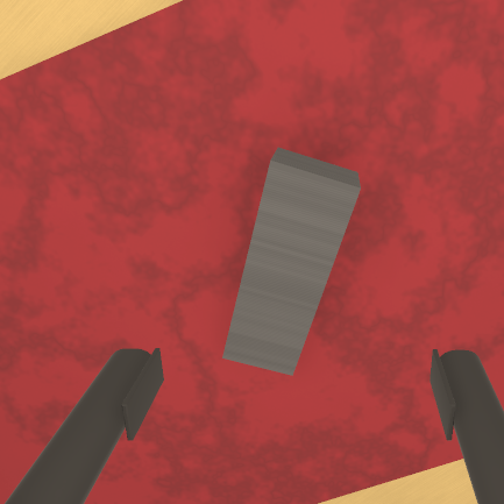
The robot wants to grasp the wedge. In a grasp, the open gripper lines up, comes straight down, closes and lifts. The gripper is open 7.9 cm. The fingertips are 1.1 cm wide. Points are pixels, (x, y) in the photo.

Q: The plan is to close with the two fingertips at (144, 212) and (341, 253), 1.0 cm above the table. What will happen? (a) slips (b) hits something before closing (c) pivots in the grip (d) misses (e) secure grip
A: e
